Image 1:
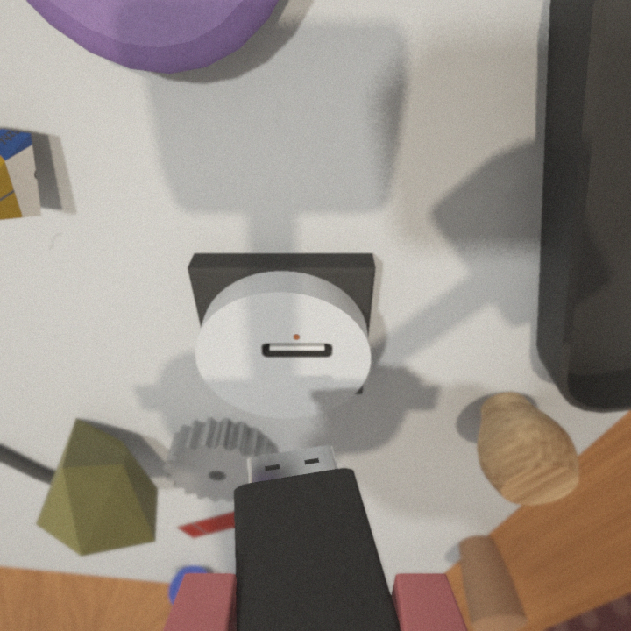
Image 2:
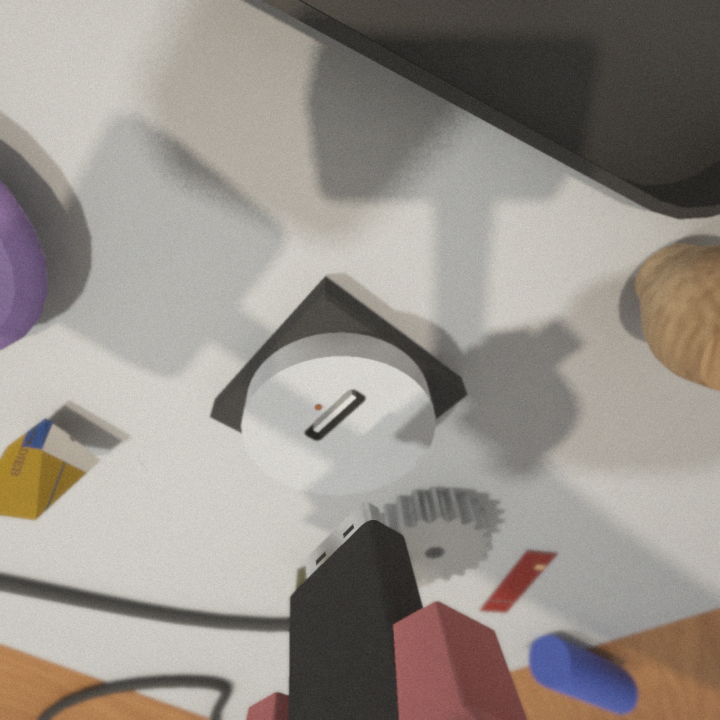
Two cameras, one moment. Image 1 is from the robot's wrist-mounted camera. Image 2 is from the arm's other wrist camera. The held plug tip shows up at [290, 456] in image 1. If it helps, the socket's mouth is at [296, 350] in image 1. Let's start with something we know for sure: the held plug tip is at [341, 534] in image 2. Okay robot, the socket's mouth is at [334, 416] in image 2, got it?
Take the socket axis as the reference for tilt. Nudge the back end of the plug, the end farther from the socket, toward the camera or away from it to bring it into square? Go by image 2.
Away from it
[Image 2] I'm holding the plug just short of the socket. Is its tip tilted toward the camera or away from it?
Away from the camera.
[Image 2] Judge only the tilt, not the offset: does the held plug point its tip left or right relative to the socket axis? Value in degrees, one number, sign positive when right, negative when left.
-3.8
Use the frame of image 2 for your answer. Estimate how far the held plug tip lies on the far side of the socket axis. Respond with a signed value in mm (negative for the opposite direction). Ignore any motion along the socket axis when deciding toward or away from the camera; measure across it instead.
1.5
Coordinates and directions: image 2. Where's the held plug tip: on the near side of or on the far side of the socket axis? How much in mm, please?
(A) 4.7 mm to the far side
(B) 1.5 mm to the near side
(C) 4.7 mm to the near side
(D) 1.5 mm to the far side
D
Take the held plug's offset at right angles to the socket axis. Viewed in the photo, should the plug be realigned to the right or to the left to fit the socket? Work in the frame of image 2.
Left
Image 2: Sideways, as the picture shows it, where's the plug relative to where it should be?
Too far right
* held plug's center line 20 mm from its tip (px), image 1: [303, 540]
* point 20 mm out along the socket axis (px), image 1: [294, 402]
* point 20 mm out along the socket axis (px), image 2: [335, 474]
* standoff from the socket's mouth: 35.1 mm
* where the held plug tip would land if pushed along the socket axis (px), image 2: [338, 420]
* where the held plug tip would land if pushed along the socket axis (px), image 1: [295, 354]
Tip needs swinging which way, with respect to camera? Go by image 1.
Toward the camera.
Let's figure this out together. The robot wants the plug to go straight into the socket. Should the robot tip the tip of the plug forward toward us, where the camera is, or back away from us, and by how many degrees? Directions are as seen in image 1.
Forward toward us, 4.7 degrees.
